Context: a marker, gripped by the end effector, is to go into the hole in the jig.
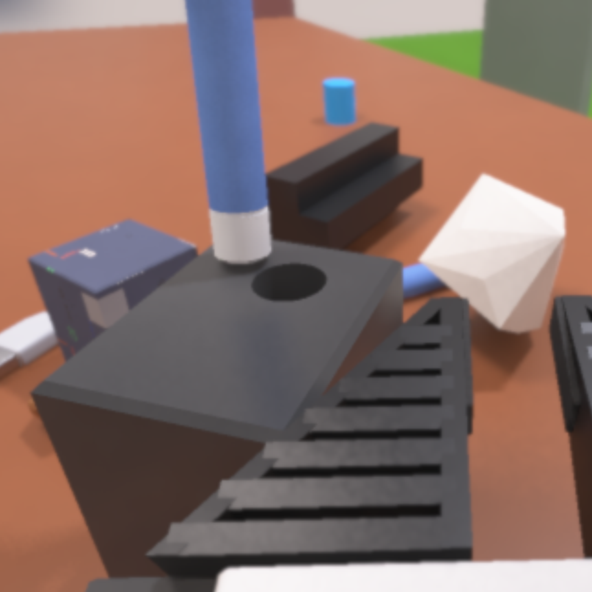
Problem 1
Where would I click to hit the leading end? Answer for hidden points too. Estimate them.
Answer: [243, 255]
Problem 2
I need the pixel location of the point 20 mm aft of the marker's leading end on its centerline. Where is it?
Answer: [234, 161]
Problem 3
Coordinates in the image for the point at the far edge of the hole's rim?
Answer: [286, 263]
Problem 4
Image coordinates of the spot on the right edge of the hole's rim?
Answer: [326, 276]
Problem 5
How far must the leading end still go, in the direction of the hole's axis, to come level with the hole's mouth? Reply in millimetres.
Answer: 1 mm
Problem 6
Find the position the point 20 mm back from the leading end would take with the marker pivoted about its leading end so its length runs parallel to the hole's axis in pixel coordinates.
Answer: [229, 165]
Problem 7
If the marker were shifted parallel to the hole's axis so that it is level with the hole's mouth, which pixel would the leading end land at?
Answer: [244, 261]
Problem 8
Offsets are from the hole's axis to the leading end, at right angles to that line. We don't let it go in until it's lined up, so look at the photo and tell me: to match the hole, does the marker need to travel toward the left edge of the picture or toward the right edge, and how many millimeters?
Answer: Toward the right edge, 8 mm
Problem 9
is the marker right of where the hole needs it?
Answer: no
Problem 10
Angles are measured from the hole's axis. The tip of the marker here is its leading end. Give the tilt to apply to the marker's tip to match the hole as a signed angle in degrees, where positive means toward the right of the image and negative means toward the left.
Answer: +2.7°
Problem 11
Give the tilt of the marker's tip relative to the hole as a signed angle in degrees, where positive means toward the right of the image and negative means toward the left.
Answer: -2.7°
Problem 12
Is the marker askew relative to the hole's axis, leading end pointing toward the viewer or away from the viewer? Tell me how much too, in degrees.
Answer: 7.4° toward
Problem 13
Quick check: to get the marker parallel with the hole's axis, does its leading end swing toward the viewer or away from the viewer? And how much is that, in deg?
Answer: 7.4° away
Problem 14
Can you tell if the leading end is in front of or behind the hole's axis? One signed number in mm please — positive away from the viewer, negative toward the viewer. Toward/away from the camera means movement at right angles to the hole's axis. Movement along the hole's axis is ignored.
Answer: 11
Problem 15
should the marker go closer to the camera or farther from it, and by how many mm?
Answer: closer to the camera, 11 mm
